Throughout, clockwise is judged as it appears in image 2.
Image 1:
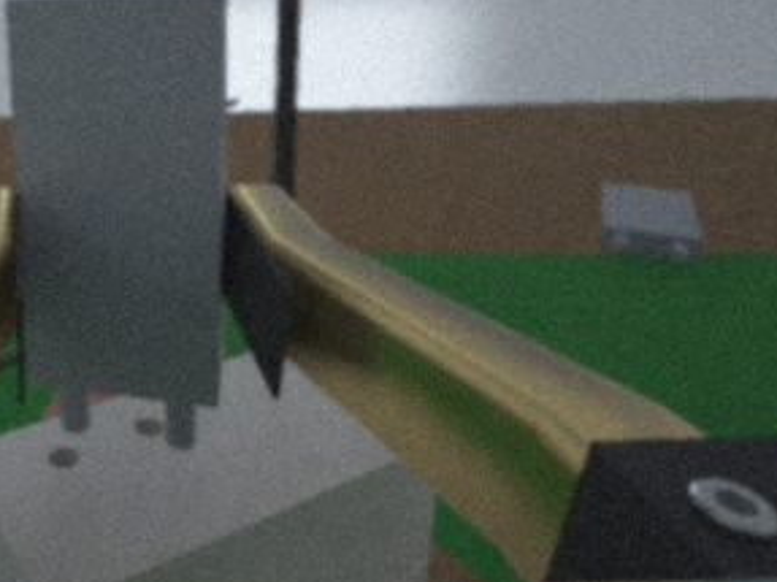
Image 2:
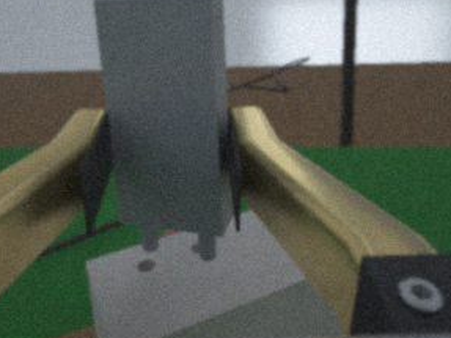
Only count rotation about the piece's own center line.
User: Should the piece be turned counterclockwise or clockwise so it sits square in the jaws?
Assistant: counterclockwise
